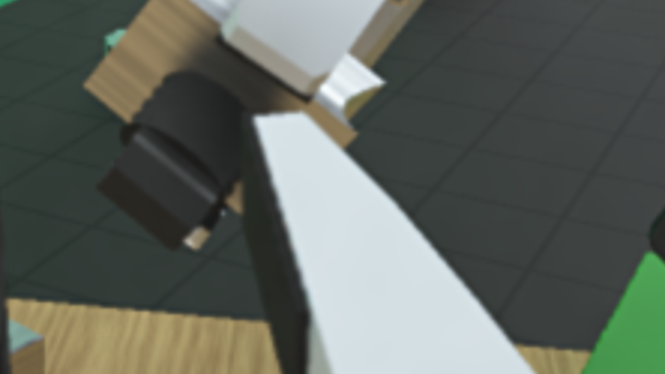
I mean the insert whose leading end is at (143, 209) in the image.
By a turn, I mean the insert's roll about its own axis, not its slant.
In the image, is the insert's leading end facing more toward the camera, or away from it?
Toward
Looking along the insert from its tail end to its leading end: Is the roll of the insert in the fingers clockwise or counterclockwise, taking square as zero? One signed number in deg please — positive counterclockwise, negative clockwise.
5
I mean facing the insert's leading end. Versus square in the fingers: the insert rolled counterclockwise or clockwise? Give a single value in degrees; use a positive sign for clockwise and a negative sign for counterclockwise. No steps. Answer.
5
